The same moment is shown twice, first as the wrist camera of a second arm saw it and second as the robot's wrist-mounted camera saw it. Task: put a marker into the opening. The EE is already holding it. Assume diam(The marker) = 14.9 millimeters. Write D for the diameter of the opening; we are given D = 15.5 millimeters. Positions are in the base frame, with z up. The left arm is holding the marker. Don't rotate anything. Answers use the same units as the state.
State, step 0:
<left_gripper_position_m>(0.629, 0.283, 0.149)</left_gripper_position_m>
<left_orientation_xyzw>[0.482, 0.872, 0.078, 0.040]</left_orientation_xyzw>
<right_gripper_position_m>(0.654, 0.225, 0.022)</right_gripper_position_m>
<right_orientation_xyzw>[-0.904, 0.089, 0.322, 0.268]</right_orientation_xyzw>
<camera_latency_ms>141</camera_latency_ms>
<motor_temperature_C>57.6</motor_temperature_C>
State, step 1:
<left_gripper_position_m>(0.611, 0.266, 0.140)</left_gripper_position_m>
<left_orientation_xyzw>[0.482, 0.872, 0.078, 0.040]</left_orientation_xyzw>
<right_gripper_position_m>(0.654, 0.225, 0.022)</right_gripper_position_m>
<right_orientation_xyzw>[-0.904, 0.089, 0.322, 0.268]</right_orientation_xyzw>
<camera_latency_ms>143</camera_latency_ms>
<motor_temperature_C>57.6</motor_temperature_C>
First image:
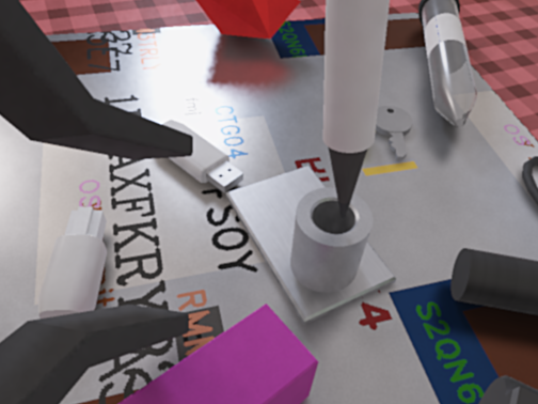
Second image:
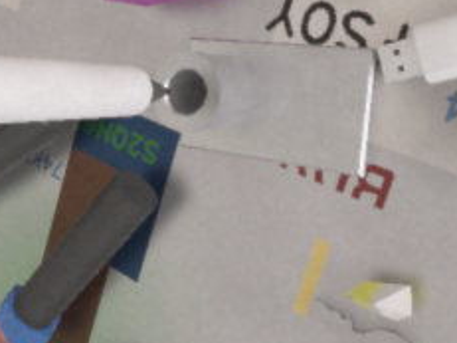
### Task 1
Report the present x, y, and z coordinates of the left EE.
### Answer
(0.611, 0.266, 0.140)
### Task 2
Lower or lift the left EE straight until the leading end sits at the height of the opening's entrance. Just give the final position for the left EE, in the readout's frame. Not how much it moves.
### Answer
(0.611, 0.266, 0.136)
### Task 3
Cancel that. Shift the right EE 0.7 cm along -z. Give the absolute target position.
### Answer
(0.654, 0.225, 0.015)
